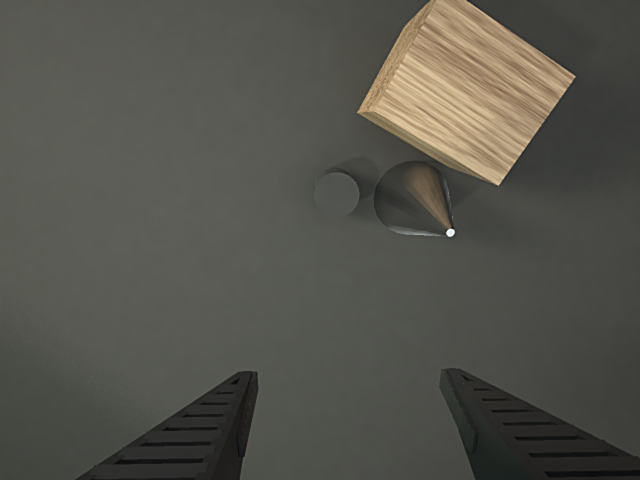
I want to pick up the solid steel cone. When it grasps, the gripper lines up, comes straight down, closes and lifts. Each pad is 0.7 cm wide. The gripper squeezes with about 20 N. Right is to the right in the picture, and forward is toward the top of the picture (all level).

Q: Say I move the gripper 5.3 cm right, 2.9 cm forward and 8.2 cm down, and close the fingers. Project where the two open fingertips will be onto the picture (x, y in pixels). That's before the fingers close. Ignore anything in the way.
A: (381, 223) and (495, 222)

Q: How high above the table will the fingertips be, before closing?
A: 5.9 cm

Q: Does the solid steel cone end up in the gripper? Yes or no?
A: Yes
